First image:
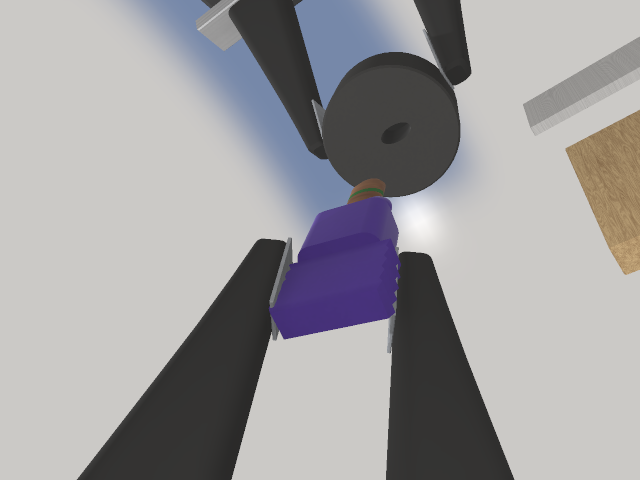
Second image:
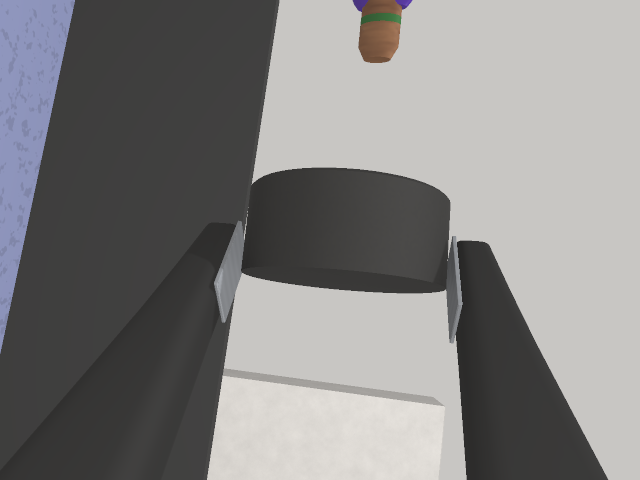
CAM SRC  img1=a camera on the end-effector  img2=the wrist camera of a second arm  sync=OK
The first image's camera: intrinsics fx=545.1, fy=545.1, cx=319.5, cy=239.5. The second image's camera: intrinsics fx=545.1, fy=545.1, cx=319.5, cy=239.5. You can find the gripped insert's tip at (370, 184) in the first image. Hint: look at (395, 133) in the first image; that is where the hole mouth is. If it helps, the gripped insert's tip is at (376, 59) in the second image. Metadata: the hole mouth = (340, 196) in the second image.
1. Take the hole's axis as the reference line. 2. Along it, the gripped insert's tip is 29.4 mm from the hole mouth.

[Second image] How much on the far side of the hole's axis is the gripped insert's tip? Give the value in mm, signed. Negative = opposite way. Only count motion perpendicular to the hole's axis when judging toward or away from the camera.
-1
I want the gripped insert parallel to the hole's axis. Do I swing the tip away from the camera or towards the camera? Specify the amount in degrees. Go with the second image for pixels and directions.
Towards, 2°
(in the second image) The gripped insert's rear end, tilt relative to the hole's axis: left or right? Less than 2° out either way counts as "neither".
neither
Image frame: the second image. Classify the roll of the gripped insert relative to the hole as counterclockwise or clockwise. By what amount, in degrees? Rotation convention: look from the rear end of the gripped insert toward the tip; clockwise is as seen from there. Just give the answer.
Clockwise, 11°
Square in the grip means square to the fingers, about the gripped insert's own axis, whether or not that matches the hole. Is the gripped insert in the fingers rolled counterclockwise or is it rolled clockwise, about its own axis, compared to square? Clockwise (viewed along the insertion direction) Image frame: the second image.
Counterclockwise
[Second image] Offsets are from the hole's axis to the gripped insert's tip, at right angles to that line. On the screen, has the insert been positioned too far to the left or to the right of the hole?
It has been positioned too far to the right.
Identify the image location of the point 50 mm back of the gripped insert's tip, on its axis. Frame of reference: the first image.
(330, 308)
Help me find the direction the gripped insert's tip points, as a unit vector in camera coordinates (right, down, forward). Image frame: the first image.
[0.21, -0.49, 0.85]
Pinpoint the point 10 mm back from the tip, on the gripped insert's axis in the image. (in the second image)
(381, 14)
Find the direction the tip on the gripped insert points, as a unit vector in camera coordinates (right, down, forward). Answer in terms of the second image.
[-0.11, 0.99, -0.13]
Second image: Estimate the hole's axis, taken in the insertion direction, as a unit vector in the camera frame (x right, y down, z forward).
[-0.09, 0.98, -0.17]
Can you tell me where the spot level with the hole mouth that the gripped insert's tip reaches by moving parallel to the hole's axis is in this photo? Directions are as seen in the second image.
(366, 198)
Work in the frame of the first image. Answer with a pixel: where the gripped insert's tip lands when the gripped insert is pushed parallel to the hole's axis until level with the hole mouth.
(379, 141)
